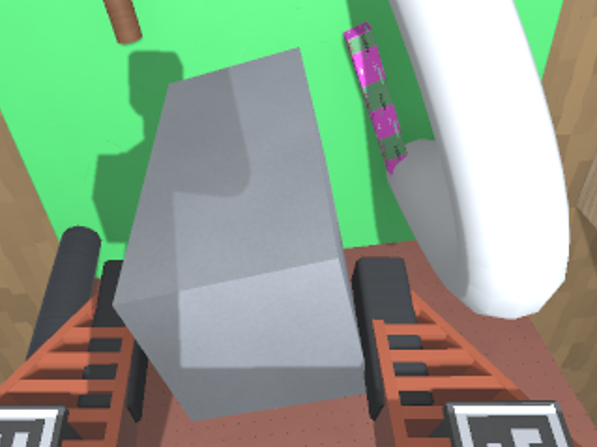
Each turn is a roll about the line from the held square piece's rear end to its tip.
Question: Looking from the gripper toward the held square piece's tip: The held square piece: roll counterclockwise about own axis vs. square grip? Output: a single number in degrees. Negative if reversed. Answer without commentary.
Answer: 16

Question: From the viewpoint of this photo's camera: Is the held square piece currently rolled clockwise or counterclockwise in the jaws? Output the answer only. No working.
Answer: counterclockwise

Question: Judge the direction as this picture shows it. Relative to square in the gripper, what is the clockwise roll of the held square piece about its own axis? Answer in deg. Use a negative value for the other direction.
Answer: -16
